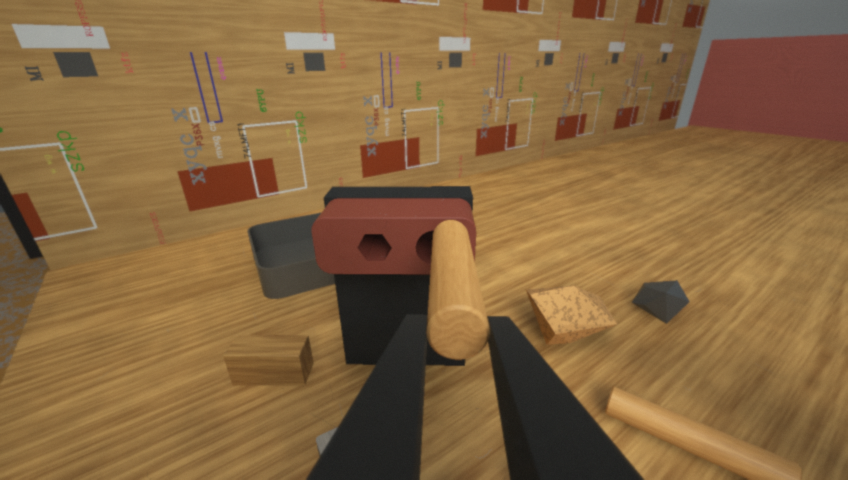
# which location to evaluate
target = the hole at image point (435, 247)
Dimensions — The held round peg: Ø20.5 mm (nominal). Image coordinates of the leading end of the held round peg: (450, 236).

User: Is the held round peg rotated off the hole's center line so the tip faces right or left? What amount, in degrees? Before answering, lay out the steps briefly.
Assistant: Tip at (450, 236)
50 mm back along its center line: (453, 270)
If it were straight, that would be at (454, 282)
The difference has a component of 1.0 px left
At about 2.19 px/mm, that's 1.0 / 2.19 = 0.5 mm
Its rear end leans asin(0.5 / 50) = 1° that way, so its tip points right
Answer: right, 1°
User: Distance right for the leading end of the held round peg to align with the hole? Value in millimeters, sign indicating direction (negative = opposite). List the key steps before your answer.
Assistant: Tip at (450, 236), hole at (435, 247)
Gap along the axis ≈ 9.8 mm
Pushed straight in, it lands at (450, 229)
Its miss has a component of 15.7 px right
Scale that way ≈ 1.63 px/mm
Offset = 15.7 / 1.63 = 9.6 mm
Answer: -9.6
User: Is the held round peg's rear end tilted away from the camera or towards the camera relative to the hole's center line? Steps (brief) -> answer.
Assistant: Tip at (450, 236)
50 mm back along its center line: (453, 270)
If it were straight, that would be at (454, 282)
The difference has a component of 11.5 px towards the camera
At about 1.87 px/mm, that's 11.5 / 1.87 = 6.1 mm
Its rear end leans asin(6.1 / 50) = 7° that way, so its tip points away from the camera
Answer: towards
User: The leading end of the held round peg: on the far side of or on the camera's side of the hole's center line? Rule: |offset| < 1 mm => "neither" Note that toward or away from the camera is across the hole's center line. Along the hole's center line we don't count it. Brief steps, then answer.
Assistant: Tip at (450, 236), hole at (435, 247)
Gap along the axis ≈ 9.8 mm
Pushed straight in, it lands at (450, 229)
Its miss has a component of 17.8 px towards the camera
Scale that way ≈ 1.47 px/mm
Offset = 17.8 / 1.47 = 12.1 mm
Answer: camera's side
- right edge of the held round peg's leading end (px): (466, 235)
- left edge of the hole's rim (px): (415, 248)
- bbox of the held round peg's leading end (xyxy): [435, 221, 466, 251]
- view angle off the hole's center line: 27°
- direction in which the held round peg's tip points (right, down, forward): [0.04, -0.32, 0.95]
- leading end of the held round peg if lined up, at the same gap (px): (434, 255)
